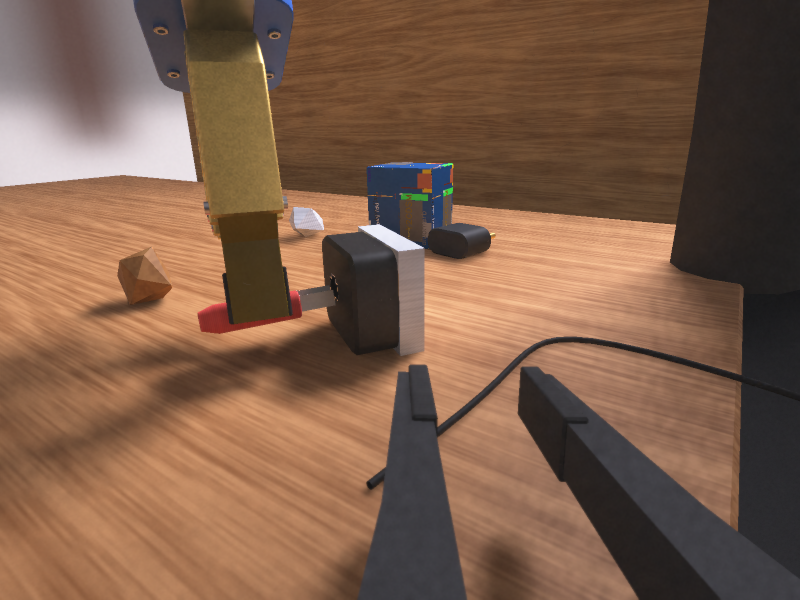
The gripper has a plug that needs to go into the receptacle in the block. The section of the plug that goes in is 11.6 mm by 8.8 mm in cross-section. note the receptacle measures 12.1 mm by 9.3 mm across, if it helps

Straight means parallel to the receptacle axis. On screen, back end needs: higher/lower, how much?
Higher, 2°

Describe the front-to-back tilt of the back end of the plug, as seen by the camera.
Leaning toward the camera

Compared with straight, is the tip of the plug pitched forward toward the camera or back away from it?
The tip is pitched back away from the camera.

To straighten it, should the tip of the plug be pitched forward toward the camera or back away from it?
The tip should be pitched forward toward the camera.

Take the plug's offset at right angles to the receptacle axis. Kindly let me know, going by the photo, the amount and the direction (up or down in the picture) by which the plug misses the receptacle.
Down, 3.7 mm

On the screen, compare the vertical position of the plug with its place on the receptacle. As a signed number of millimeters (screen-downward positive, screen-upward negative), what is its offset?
+3.7 mm
